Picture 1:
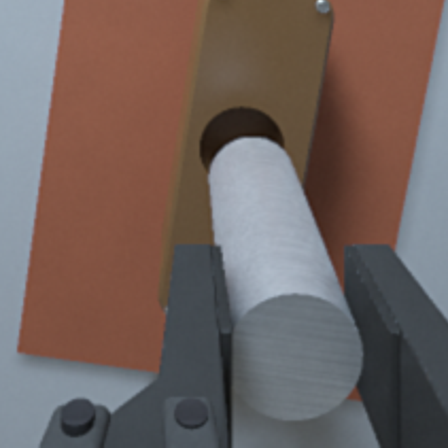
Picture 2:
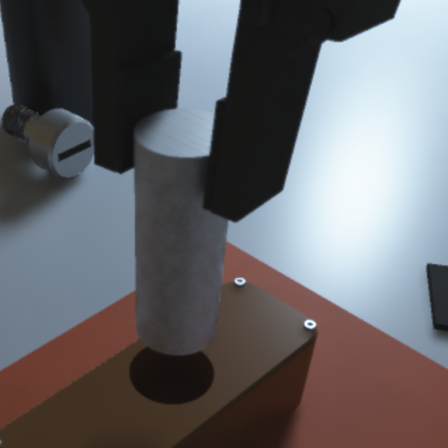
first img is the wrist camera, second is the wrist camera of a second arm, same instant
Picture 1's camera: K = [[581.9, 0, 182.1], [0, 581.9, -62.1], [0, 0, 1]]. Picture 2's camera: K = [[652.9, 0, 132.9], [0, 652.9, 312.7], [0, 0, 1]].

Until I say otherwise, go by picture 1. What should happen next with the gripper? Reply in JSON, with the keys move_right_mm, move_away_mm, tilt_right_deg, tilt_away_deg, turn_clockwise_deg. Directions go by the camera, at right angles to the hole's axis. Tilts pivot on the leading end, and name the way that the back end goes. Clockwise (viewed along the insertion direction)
{"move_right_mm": -1.0, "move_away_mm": 0.3, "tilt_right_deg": 0, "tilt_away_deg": 0, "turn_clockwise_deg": 0}
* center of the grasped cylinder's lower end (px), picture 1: (251, 178)
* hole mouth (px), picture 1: (241, 148)
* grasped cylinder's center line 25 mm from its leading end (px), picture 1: (263, 225)
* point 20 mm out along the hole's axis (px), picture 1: (248, 177)
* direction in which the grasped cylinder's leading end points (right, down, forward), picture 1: [0.00, -0.09, 1.00]
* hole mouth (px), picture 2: (171, 371)
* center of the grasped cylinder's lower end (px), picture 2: (176, 326)
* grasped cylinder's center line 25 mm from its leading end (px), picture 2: (179, 265)
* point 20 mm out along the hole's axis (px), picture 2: (173, 330)
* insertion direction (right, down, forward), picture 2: [0.01, 0.74, 0.67]
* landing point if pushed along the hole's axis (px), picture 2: (174, 371)
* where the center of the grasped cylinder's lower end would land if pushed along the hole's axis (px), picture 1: (244, 146)
